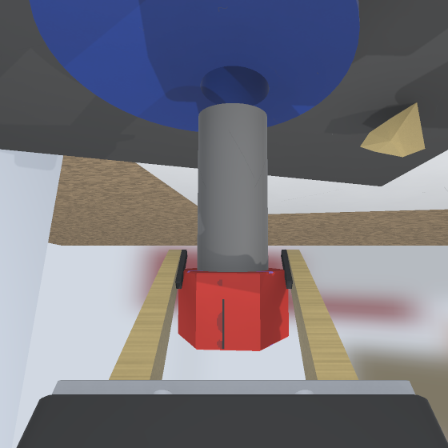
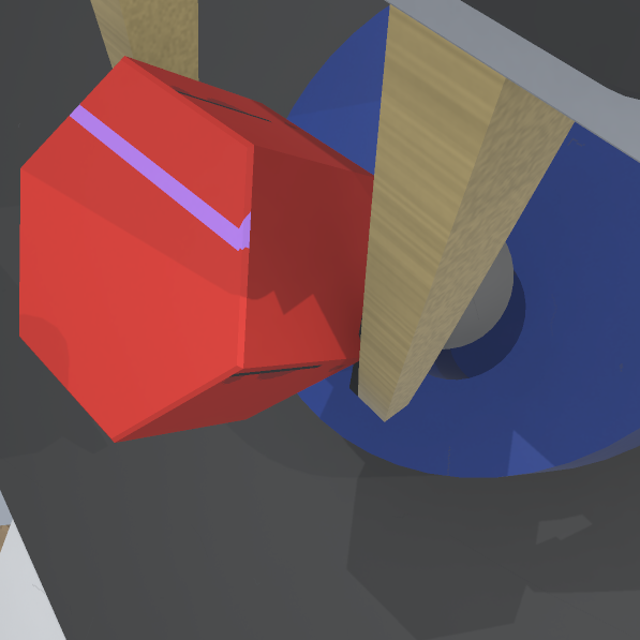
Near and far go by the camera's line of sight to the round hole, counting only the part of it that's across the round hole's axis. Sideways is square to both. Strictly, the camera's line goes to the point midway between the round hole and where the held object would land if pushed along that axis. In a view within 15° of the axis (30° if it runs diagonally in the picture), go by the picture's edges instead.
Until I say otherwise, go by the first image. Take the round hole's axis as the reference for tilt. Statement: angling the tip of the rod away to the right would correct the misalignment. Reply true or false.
true

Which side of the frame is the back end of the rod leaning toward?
Right

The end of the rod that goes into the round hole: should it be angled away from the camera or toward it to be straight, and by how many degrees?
Away from the camera, 8°

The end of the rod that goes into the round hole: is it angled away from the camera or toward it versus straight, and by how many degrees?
Toward the camera, 8°

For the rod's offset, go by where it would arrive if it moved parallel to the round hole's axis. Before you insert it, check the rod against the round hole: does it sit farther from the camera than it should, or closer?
Closer
